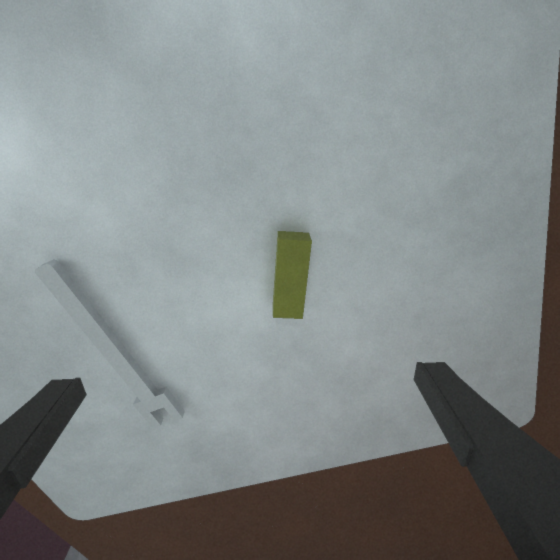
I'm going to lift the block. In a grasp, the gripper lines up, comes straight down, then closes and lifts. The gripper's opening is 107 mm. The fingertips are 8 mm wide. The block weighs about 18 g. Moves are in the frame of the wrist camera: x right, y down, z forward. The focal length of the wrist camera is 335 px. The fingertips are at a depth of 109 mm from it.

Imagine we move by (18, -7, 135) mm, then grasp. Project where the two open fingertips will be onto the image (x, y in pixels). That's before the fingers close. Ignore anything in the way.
(218, 317) and (365, 311)

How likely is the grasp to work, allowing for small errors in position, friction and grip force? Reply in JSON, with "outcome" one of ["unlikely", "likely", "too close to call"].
{"outcome": "unlikely"}

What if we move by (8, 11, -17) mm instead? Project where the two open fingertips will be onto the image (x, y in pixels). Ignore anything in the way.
(78, 445) and (469, 426)

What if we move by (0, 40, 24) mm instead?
(120, 467) and (389, 454)

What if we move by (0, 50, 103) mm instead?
(179, 413) and (349, 405)

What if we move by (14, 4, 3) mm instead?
(132, 395) and (453, 380)
